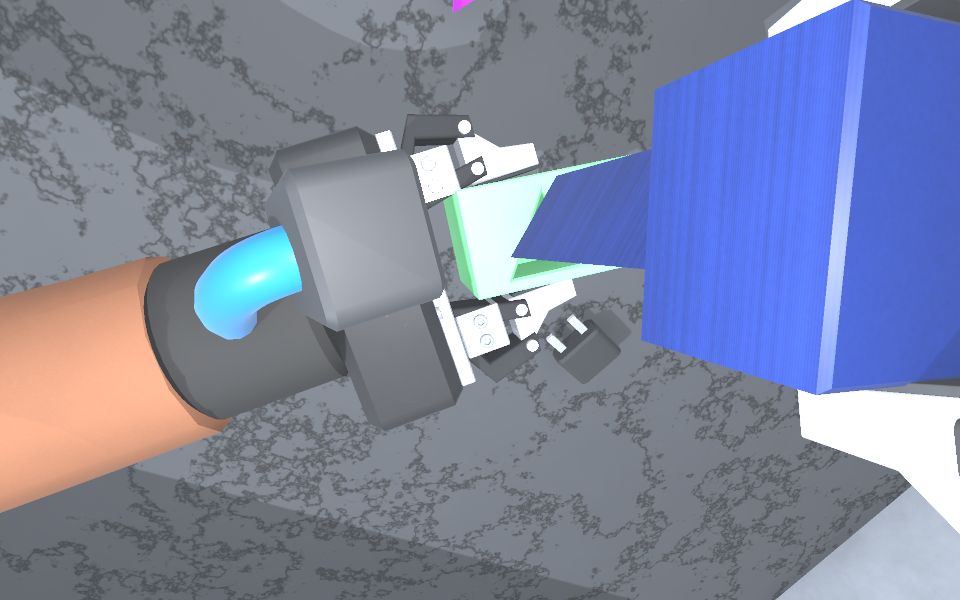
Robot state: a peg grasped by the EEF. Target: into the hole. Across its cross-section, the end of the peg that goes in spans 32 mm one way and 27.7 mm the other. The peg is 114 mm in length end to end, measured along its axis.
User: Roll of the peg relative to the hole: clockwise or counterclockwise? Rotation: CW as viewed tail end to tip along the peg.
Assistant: Clockwise

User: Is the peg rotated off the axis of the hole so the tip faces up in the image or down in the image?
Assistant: Down

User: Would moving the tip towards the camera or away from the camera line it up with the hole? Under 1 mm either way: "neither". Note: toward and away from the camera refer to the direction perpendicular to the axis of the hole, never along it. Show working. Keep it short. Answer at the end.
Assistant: Tip at [554, 230], hole at [552, 243]
Gap along the axis ≈ 8.9 mm
Pushed straight in, it lands at [547, 230]
Its miss has a component of 6.3 px towards the camera
Scale that way ≈ 2.67 px/mm
Offset = 6.3 / 2.67 = 2.4 mm
So: Away

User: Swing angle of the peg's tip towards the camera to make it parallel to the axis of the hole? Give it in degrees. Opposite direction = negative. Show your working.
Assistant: If it were straight, the peg would be seen about 17° from end-on
It's seen about 26° from end-on
Its tail end leans 26 - 17 = 9° away from the camera, so its tip points towards the camera
So: -9
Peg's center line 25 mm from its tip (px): [592, 229]
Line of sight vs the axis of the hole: 17°
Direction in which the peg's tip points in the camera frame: [-0.30, -0.11, 0.95]
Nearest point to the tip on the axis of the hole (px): [559, 244]
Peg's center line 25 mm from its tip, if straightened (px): [580, 232]
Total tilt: 9°
